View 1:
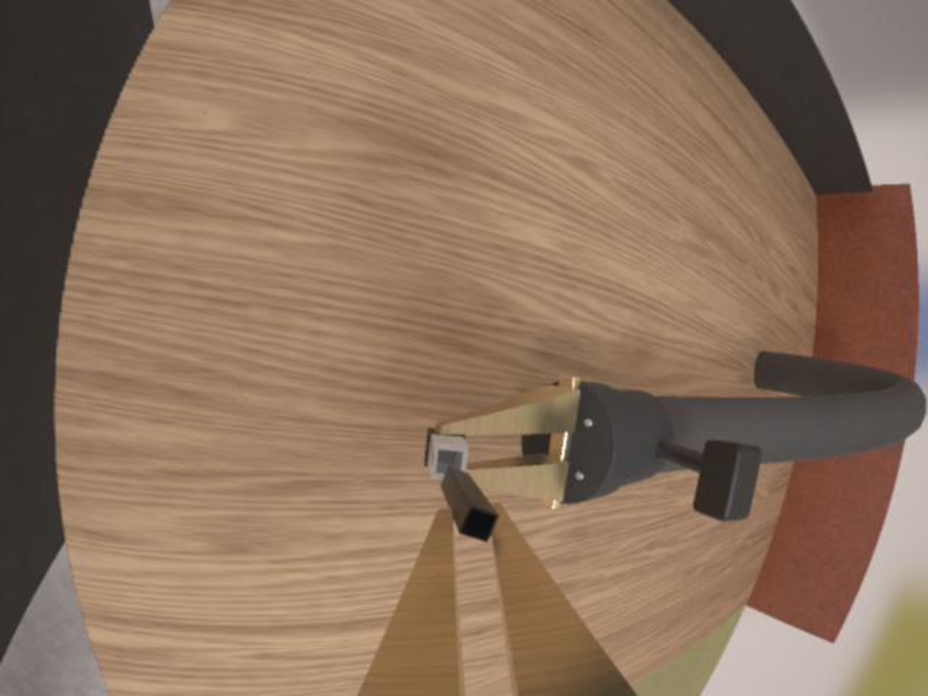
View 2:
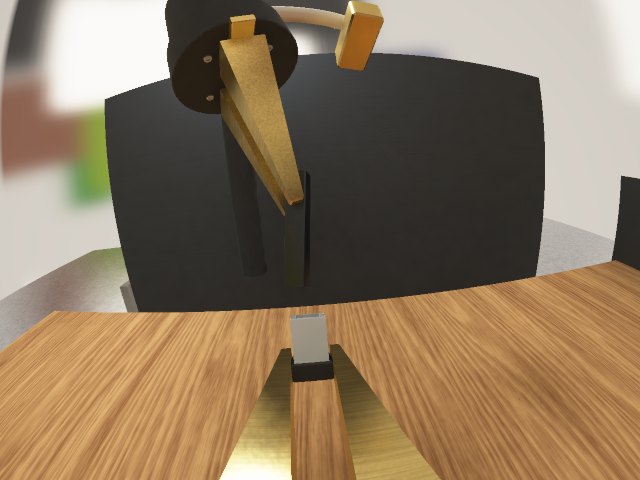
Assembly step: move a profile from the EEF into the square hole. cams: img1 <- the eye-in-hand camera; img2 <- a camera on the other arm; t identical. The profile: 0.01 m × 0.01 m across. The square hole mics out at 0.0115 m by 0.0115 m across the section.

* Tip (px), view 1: (454, 480)
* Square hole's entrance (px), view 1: (449, 462)
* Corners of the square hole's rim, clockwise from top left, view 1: (438, 449), (463, 451), (460, 475), (435, 473)
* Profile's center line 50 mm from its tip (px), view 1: (476, 518)
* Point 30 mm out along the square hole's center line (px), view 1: (457, 484)
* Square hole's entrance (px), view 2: (307, 315)
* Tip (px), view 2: (297, 285)
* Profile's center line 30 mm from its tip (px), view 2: (297, 223)
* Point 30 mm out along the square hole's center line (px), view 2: (302, 253)
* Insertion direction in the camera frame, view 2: [0.08, 0.99, -0.10]
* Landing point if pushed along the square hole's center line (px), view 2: (300, 316)
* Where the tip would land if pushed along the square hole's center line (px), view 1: (451, 470)
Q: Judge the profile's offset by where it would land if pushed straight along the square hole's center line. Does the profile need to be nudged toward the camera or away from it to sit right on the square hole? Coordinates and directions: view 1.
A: Toward it
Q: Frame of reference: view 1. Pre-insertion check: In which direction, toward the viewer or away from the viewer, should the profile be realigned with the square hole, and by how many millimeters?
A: Toward the viewer, 3.7 mm
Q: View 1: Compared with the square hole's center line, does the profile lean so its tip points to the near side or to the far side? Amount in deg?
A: Far side, 4°
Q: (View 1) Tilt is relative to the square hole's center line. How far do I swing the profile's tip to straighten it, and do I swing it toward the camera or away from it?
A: 4°, toward the camera
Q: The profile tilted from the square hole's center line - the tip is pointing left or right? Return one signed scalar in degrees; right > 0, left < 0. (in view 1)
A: -3
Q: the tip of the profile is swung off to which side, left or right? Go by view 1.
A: left
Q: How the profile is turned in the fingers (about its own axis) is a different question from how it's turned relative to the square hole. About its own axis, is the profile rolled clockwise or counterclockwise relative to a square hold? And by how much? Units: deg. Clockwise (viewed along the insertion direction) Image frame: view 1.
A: Clockwise, 28°
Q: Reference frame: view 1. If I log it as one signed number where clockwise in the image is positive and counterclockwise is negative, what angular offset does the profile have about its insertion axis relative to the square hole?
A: 16°
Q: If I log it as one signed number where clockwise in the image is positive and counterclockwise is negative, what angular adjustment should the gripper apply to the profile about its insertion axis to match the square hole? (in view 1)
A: -16°
